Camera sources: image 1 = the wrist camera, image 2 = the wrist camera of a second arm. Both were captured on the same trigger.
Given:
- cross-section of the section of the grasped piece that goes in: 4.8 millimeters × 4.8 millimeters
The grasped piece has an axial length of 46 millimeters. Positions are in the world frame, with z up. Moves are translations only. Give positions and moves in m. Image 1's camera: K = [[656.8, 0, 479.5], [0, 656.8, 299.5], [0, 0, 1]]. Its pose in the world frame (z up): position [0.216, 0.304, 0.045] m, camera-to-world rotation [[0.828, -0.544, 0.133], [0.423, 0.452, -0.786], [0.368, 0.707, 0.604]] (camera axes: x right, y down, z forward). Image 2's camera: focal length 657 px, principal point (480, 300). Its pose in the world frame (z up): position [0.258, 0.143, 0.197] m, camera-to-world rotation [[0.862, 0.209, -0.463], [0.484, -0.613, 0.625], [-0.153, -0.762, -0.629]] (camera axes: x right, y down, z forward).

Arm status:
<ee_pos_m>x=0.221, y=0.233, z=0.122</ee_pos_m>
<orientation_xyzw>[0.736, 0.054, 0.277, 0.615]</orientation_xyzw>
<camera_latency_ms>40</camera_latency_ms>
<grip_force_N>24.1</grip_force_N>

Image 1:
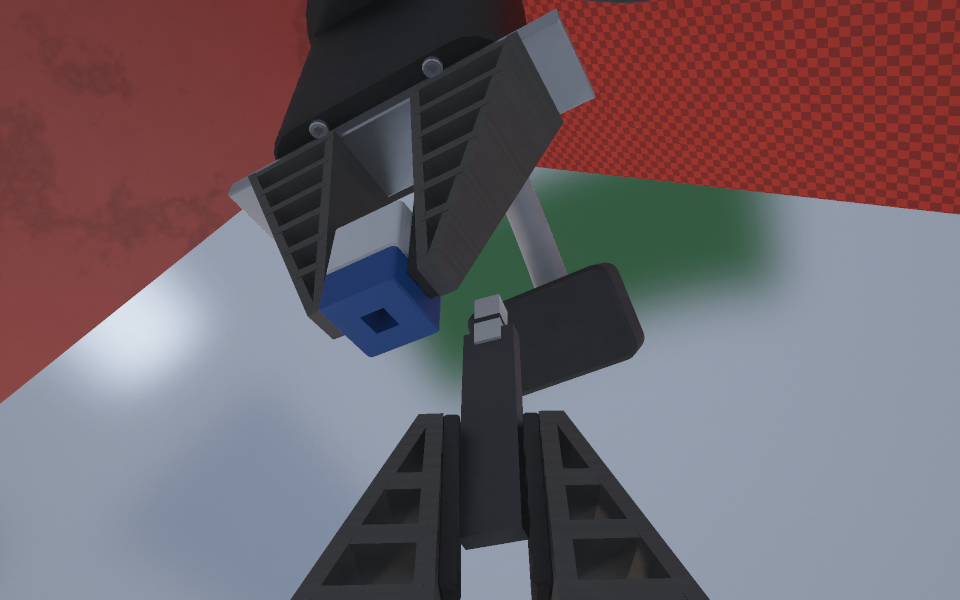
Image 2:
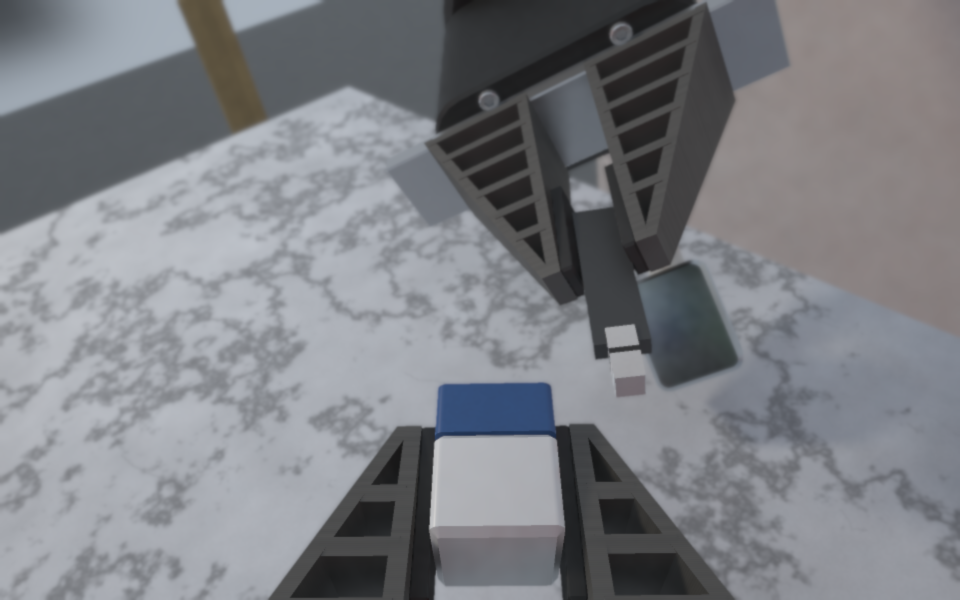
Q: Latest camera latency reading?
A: 40 ms

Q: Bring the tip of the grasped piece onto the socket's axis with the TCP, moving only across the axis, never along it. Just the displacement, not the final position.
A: x=-0.019, y=-0.010, z=-0.004
